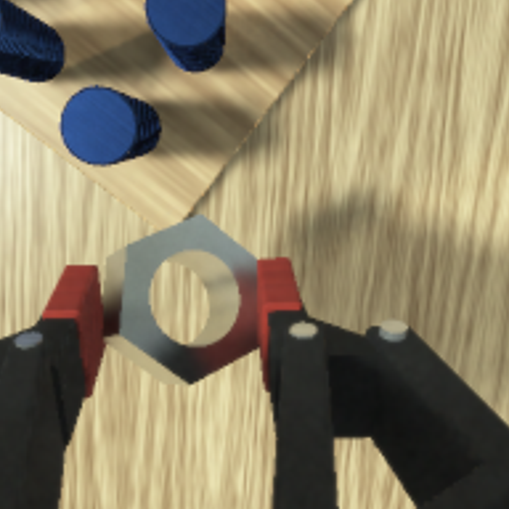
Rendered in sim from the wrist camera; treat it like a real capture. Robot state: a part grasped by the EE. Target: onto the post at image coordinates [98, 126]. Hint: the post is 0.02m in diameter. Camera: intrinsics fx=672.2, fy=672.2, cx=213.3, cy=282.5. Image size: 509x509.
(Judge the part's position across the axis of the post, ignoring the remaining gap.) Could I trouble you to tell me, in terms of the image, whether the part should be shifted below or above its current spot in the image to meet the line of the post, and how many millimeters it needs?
Above, 41 mm
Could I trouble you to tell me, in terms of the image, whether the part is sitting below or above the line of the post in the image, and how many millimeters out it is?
Below, 41 mm
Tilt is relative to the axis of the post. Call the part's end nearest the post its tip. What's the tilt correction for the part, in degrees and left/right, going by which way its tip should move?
24° right
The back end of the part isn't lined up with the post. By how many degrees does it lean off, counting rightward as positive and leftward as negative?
+24°
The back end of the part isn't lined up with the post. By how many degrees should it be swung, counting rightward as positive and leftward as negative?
-24°
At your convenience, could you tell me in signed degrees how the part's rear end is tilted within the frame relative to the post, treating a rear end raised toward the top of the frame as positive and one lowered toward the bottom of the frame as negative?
+18°
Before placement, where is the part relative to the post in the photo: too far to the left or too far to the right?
It's too far to the right.
